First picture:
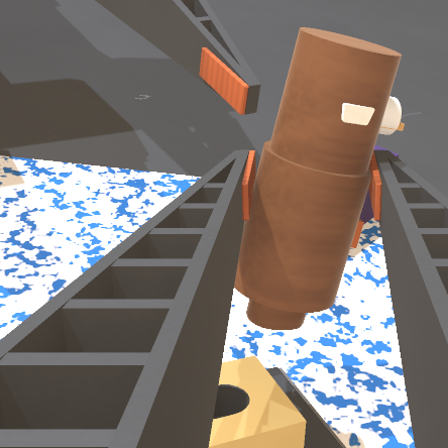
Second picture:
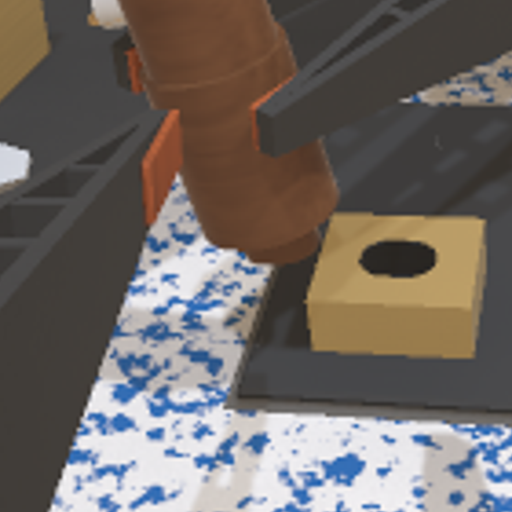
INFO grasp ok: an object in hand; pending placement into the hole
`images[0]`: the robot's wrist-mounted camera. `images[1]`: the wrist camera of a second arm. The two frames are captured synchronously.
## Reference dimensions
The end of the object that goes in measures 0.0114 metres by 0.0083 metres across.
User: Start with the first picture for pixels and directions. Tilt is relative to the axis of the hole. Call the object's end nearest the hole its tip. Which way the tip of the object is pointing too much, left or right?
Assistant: It points too much to the left.
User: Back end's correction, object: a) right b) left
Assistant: b
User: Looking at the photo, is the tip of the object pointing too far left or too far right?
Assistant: It's pointing too far left.
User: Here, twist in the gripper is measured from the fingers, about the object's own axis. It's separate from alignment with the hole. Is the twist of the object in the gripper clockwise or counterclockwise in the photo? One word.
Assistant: counterclockwise
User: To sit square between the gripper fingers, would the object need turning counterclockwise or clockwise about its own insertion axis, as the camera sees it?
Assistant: Clockwise
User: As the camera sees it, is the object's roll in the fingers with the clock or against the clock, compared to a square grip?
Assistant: against the clock
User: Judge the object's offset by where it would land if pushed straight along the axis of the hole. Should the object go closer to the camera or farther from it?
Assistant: Closer
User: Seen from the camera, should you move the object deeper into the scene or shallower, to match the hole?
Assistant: Shallower
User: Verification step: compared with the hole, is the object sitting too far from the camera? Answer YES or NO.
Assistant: YES
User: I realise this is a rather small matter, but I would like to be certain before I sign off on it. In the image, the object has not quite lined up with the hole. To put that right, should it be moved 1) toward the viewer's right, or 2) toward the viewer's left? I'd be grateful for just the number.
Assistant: 2
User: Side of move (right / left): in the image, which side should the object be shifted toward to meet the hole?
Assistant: Left
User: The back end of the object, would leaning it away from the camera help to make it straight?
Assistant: No
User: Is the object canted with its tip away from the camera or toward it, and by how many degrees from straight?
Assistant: Tip toward the camera, 3°
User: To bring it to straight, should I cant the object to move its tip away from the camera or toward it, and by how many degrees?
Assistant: Tip away from the camera, 3°
